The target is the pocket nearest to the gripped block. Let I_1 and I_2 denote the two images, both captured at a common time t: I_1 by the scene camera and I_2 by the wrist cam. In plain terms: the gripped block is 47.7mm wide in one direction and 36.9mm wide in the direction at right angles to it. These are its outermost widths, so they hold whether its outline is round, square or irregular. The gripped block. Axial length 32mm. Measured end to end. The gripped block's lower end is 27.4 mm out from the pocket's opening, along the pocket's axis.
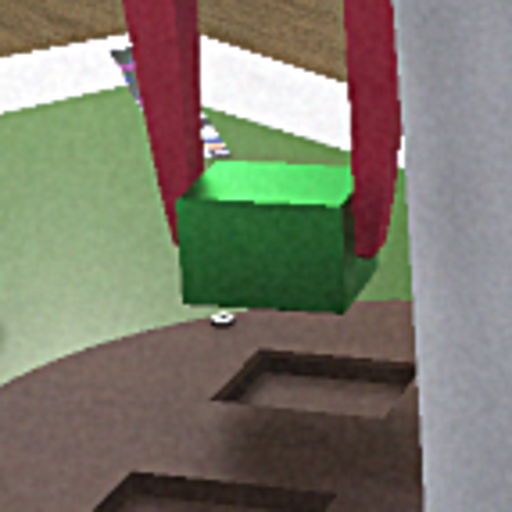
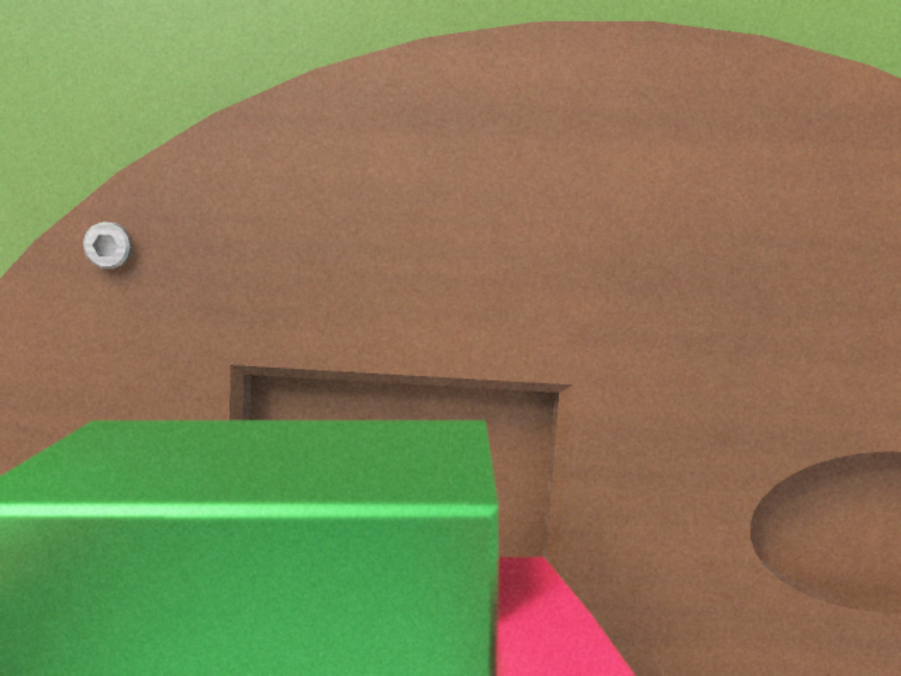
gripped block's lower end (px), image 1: [281, 288]
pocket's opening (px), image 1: [319, 382]
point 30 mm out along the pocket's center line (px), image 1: [316, 284]
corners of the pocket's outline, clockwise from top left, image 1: [262, 351], [419, 365], [380, 415], [216, 399]
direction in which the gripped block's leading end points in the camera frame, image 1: [0.03, 0.93, 0.36]
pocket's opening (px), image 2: [395, 505]
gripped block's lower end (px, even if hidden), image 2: [294, 562]
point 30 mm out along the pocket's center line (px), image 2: [379, 587]
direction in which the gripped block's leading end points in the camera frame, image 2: [0.00, -0.15, 0.99]
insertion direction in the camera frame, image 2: [0.00, -0.15, 0.99]
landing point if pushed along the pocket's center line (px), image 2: [325, 491]
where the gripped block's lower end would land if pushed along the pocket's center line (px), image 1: [285, 376]
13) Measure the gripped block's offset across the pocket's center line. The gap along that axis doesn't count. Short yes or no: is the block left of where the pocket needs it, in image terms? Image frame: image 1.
Yes
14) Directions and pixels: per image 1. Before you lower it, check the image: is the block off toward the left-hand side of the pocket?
Yes
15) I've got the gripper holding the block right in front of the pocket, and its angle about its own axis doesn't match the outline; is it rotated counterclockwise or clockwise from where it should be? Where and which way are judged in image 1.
It's rotated 3.4° counterclockwise from where it should be.
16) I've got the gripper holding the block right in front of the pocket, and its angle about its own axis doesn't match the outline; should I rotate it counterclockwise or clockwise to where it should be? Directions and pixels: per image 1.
Rotate it 3.4° clockwise.
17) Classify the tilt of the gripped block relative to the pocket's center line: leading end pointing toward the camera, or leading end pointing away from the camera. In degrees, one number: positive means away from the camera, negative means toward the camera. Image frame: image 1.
0.0
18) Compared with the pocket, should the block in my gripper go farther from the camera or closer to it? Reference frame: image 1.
It should go closer to the camera.
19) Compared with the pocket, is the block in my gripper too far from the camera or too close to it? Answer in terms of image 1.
It's too far from the camera.
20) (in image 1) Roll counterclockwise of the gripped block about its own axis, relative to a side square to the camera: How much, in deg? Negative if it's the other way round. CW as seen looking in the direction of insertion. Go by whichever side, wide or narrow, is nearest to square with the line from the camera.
-17.1
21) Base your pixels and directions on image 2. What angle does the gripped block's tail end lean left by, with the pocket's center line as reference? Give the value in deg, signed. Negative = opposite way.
+0.1
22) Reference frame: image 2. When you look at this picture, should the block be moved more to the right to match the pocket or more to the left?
right
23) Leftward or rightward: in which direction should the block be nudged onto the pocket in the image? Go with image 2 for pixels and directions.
Rightward
